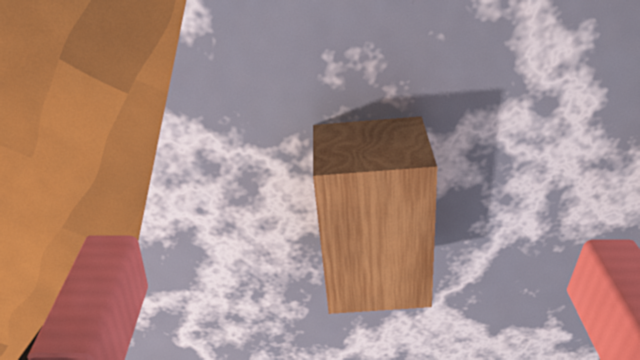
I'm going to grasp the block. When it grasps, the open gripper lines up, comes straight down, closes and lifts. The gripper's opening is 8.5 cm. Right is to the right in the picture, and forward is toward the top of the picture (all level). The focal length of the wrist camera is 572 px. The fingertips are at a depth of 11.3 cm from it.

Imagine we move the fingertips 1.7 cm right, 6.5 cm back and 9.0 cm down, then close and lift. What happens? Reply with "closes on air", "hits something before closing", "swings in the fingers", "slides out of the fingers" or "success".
success

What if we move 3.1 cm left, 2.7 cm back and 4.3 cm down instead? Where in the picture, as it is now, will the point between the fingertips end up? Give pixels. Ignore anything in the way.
[236, 228]

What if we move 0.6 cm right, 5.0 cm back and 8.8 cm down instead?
[355, 198]
